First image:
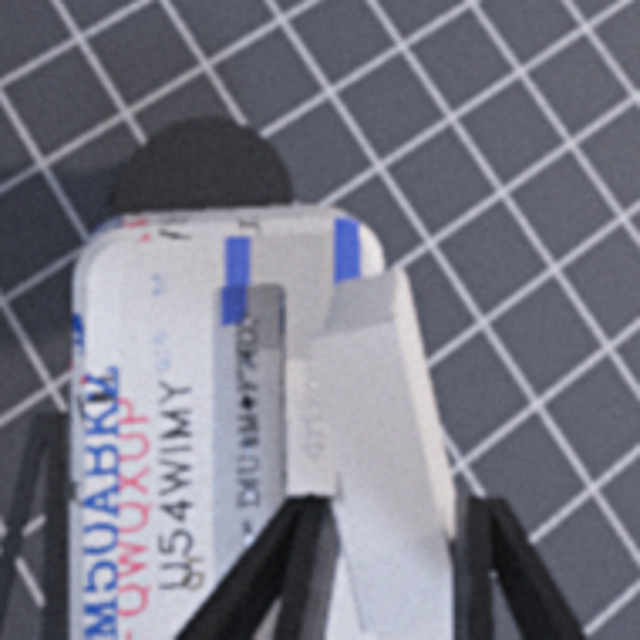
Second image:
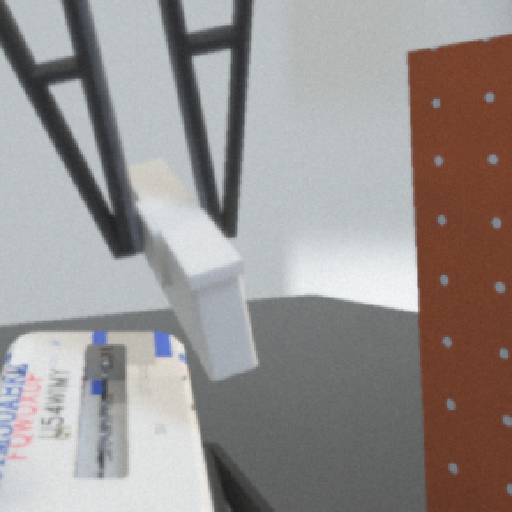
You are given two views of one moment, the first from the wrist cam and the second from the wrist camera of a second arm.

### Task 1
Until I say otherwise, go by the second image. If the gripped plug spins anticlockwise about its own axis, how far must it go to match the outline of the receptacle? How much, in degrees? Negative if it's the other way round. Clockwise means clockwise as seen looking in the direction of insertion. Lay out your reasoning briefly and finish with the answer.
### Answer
Across its leading end, its midline runs from [173, 310] to [213, 297]
Matched to the receptacle, that would run from [172, 308] to [214, 300]
So it's rolled about 12° anticlockwise
Answer: -12
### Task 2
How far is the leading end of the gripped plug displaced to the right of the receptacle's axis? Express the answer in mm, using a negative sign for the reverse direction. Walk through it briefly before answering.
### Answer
Leading end at [193, 304], receptacle at [103, 401]
Gap along the axis ≈ 14.1 mm
Pushed straight in, it lands at [192, 389]
Its miss has a component of 88.5 px to the right
Scale that way ≈ 6.41 px/mm
Offset = 88.5 / 6.41 = 13.8 mm
Answer: 13.8
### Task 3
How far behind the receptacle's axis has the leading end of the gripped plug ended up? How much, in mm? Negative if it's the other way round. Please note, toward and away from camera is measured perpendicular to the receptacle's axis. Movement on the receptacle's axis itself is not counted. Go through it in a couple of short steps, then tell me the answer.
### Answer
The second image: leading end at [193, 304], receptacle at [103, 401]
The first image: leading end at [411, 465], receptacle at [250, 477]
Let g be the gap along the axis, d the offset away from the second image's camera, and s the offset to the right in the second image
s ≈ 13.8 mm
In the second image it looks 13.7 mm out along the axis: 0.87 g + 0.5 d - 0.03 s = 13.7
In the first image it looks 3.8 mm out along the axis: 0.25 g - 0.93 d + 0.28 s = 3.8
Solving: g = 14.0 mm, d = 3.8 mm
Answer: 3.8
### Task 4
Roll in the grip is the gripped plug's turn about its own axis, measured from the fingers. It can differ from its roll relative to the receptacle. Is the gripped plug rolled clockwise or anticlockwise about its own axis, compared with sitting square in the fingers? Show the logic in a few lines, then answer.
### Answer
Across its leading end, its midline runs from [173, 310] to [213, 297]
Square in the fingers, that would run from [172, 308] to [214, 300]
So it's rolled about 14° anticlockwise
Answer: anticlockwise
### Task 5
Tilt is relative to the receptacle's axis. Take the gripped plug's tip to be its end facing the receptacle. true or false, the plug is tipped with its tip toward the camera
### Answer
false
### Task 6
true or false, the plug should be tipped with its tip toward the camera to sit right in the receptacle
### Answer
true
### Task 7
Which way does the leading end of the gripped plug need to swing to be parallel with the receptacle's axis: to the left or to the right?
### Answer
left
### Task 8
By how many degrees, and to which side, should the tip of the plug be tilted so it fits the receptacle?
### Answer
12° to the left
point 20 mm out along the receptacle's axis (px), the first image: [266, 537]
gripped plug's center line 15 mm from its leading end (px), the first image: [404, 545]
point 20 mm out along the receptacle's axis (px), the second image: [103, 276]
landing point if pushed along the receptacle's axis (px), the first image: [387, 430]
